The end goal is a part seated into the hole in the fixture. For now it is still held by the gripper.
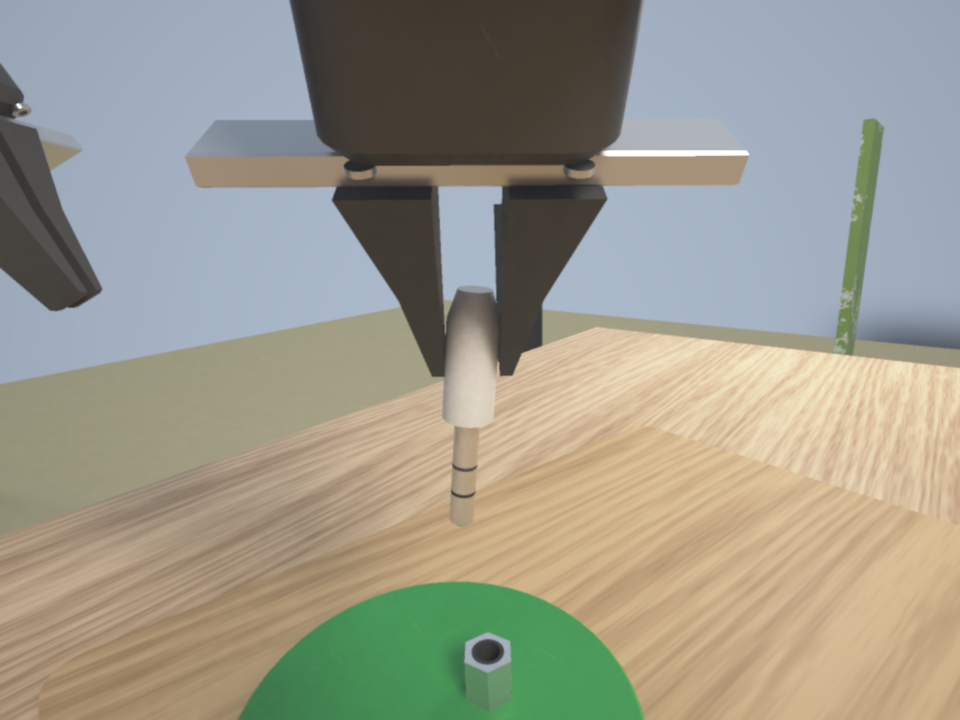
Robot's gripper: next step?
Swing the part's top 5 deg to the left and 4 deg away from the viewer, pivoting on its tip. Move the part 6 mm to the right and 1 mm toward the viewer. Then guide it straight in.
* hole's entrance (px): (487, 651)
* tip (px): (461, 521)
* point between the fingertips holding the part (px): (472, 364)
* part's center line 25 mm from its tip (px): (466, 435)
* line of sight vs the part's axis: 55 deg
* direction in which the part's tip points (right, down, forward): [-0.06, 0.95, 0.31]
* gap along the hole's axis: 41 mm
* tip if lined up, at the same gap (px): (482, 521)
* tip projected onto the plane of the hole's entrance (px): (467, 651)
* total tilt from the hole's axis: 7 deg
